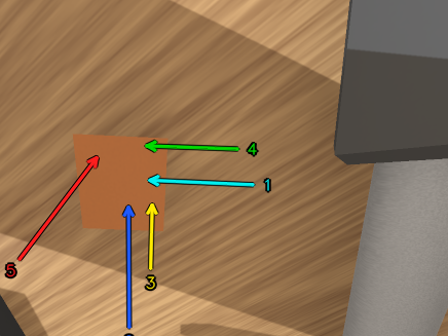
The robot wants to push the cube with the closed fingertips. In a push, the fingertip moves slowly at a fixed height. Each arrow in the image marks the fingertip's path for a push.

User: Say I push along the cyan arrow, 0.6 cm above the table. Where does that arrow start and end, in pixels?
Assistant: From [252, 184] to [149, 180]

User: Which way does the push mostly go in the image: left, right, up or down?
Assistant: left

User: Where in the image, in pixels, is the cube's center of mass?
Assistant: [126, 182]

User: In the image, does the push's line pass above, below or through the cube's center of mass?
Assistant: Through it

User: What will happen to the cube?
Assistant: It slides along with almost no turn.
